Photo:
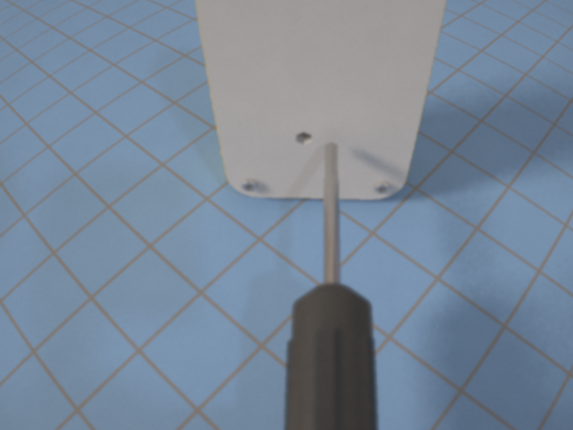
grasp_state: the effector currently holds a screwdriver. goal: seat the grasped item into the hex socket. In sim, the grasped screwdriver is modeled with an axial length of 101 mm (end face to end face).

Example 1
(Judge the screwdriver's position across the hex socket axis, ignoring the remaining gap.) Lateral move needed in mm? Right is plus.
-6 mm

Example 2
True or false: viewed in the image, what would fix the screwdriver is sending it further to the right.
False
